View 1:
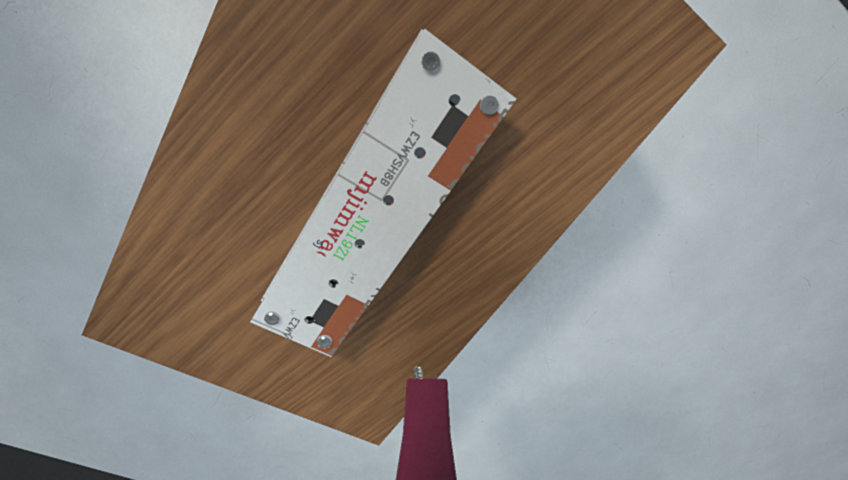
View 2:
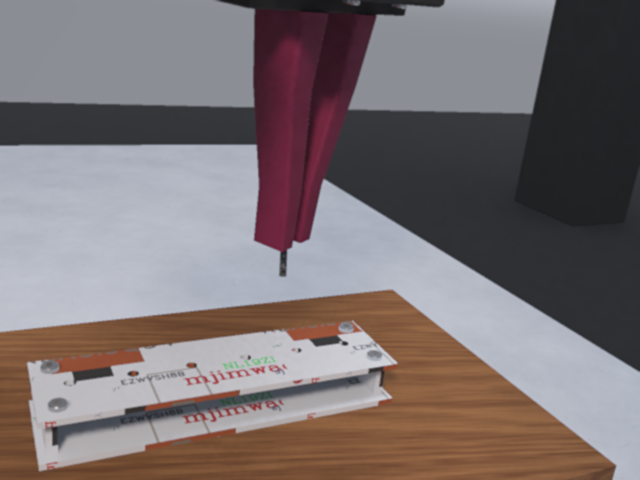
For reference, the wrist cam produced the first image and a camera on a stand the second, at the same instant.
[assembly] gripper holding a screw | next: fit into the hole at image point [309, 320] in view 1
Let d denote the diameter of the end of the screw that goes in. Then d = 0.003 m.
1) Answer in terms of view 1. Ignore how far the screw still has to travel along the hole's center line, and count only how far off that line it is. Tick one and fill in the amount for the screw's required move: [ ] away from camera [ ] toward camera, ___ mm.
Toward camera, 12.3 mm
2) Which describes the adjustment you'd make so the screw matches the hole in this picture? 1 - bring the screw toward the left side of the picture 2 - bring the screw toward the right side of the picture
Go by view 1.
1
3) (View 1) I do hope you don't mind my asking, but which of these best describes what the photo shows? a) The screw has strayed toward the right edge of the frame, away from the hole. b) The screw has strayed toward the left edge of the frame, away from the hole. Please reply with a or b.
a
